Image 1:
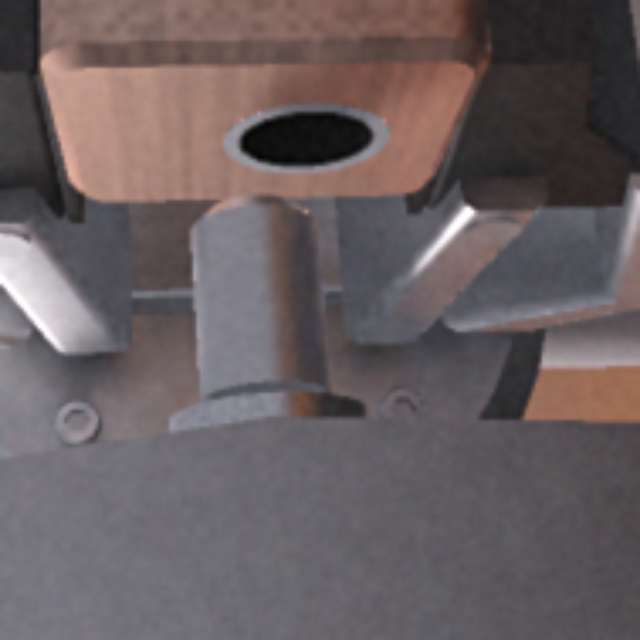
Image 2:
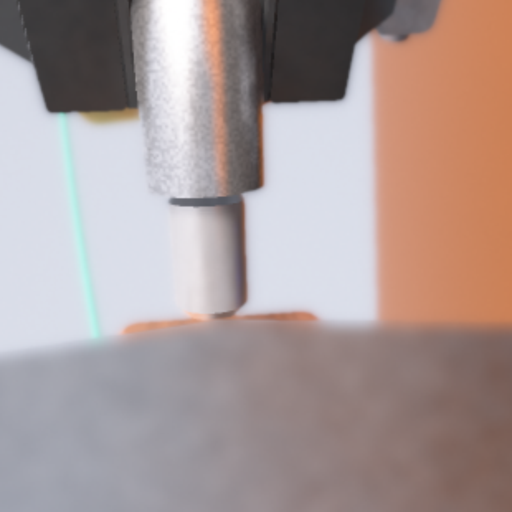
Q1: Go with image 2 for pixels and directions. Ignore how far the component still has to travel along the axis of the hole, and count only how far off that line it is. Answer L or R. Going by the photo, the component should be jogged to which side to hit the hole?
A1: R
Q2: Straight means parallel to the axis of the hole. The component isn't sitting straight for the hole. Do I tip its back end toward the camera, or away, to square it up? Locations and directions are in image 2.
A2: Toward
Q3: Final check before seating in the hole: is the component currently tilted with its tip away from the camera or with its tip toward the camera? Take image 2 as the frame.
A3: It is tilted with its tip 2° toward the camera.
